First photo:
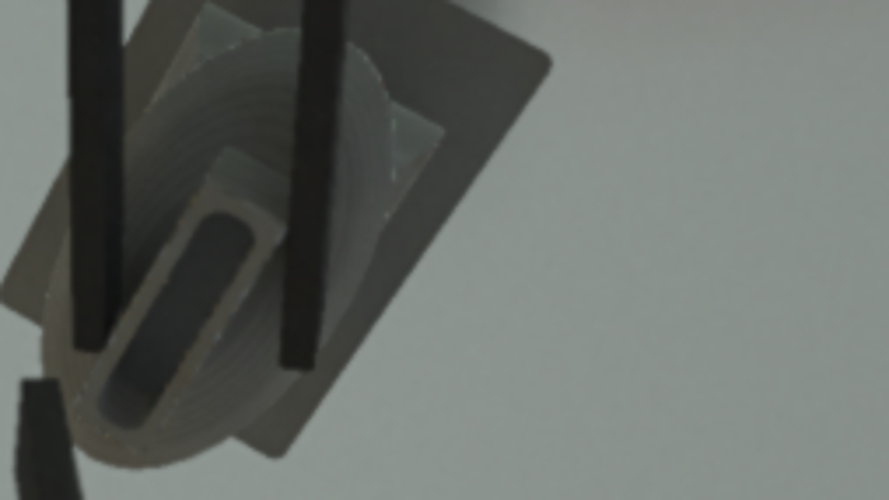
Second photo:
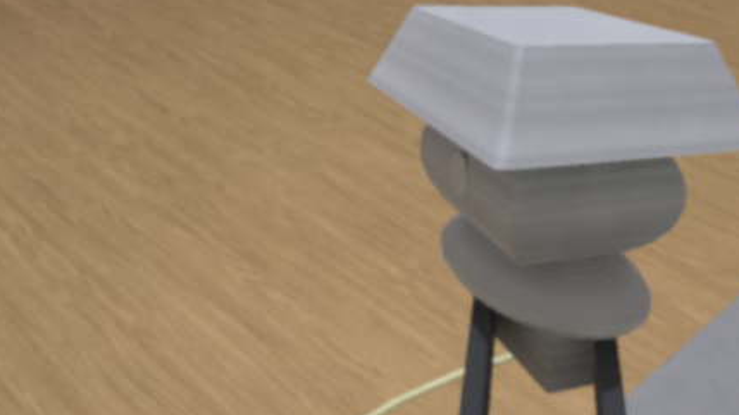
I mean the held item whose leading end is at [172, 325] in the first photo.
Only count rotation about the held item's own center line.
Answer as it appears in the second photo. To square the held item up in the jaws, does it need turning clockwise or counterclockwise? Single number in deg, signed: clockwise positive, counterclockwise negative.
26
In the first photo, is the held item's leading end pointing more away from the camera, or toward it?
Toward
